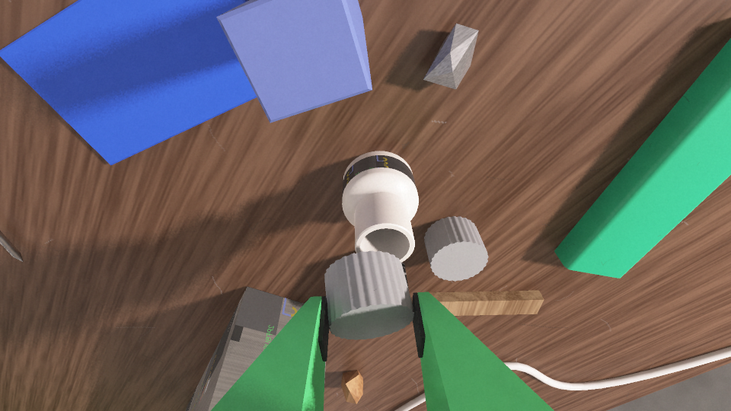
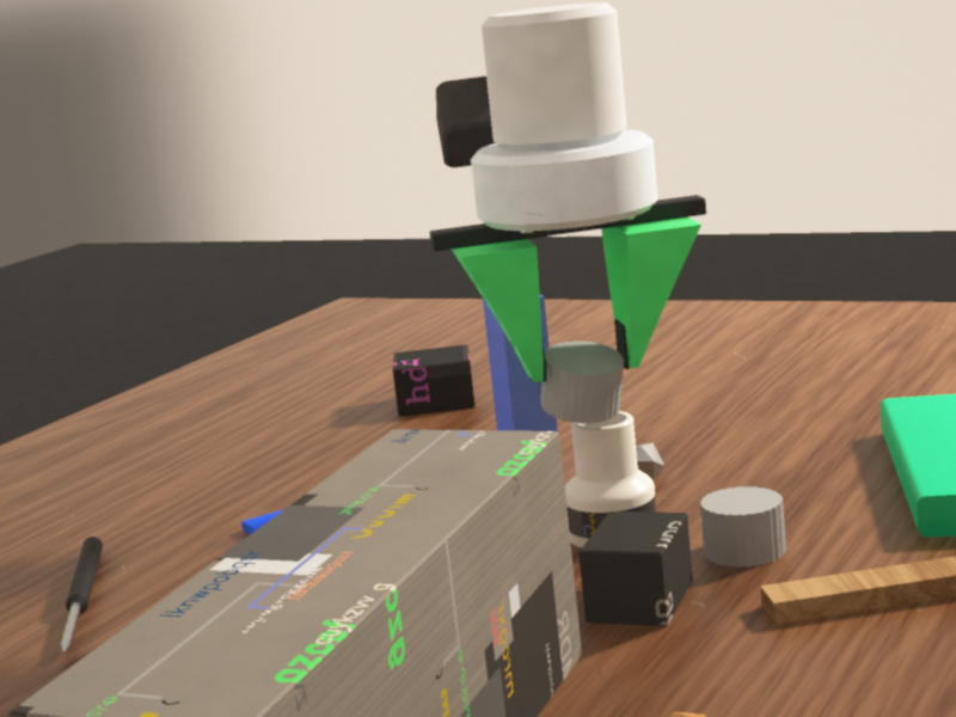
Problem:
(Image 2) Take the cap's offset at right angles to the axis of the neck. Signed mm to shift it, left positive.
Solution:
-7.2 mm
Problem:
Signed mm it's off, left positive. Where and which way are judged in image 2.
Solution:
7.2 mm
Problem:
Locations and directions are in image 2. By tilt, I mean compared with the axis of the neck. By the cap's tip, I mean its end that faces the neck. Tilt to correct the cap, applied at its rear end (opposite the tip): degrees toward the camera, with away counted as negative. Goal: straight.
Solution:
-11°
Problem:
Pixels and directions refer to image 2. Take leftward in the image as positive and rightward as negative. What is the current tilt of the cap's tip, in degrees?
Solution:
9°
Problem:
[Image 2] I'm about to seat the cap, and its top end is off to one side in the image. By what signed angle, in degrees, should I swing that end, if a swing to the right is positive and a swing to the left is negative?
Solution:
-9°
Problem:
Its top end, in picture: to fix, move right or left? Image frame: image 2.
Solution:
left
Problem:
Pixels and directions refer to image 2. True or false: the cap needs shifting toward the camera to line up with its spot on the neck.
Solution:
False
